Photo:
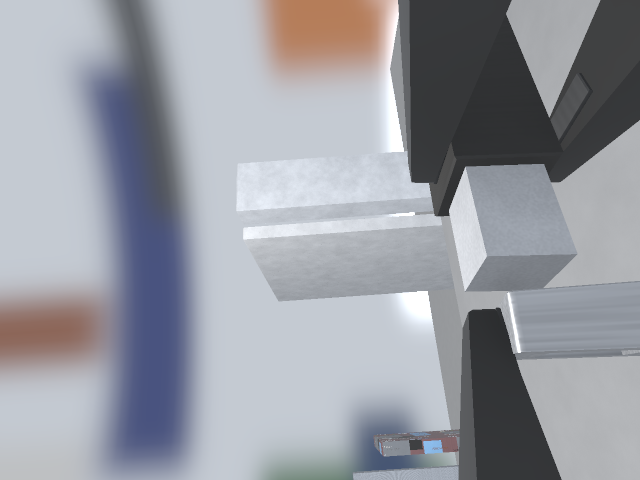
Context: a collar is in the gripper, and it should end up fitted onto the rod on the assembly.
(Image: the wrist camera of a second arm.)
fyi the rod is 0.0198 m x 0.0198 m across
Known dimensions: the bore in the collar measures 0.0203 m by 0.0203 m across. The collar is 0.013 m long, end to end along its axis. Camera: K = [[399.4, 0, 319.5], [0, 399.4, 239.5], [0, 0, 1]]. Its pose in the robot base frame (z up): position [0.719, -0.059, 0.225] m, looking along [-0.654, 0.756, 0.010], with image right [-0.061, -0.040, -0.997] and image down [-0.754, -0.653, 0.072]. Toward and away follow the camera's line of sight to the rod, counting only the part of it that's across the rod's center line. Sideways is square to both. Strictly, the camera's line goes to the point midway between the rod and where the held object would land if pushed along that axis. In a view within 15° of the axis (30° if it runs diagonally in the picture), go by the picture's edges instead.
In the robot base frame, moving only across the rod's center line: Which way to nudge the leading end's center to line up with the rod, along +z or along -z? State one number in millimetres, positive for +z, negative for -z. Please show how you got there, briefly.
Move right ≈ -10.7 mm, along [0.44, -0.20, -0.87]
Move farther from the camera ≈ -8.7 mm, along [-0.84, 0.24, -0.48]
z: -10.7 × -0.87 + -8.7 × -0.48 = 13.5 mm
=> 13.5

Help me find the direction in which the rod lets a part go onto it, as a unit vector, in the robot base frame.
[0.31, 0.95, -0.06]

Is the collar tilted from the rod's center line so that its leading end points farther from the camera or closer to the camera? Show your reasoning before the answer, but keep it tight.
Leading end at (575, 299)
10 mm back along its center line: (585, 342)
If it were straight, that would be at (589, 340)
The difference has a component of 2.0 px farther from the camera
At about 1.12 px/mm, that's 2.0 / 1.12 = 1.8 mm
Its rear end leans asin(1.8 / 10) = 10° that way, so its leading end points closer to the camera
=> Closer

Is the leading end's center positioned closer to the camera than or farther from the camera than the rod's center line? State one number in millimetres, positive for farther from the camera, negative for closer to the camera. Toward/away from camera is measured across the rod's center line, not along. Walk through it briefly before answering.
Leading end at (575, 299), rod at (516, 274)
Gap along the axis ≈ 5.7 mm
Pushed straight on, it lands at (568, 278)
Its miss has a component of 13.8 px farther from the camera
Scale that way ≈ 1.59 px/mm
Offset = 13.8 / 1.59 = 8.7 mm
=> 8.7

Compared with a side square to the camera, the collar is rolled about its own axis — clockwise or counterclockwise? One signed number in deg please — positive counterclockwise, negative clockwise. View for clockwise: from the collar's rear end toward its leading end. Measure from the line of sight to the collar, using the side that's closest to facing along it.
-16

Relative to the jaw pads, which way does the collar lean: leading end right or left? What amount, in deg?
0°

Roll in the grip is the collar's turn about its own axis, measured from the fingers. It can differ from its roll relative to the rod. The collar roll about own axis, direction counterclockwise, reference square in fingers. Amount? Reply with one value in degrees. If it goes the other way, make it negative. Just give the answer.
11

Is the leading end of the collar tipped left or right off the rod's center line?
Right

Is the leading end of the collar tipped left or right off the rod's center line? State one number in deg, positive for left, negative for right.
-5

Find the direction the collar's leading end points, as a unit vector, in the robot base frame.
[0.49, 0.87, -0.05]

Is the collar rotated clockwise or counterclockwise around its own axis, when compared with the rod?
Counterclockwise

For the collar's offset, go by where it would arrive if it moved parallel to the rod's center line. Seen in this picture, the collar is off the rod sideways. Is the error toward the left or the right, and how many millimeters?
Toward the right, 10.7 mm

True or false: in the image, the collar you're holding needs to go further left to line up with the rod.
True
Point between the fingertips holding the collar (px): (576, 313)
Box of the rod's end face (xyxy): [464, 254, 577, 291]
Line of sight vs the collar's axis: 81°
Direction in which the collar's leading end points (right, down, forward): [-0.02, -0.94, 0.34]
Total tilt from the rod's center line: 11°
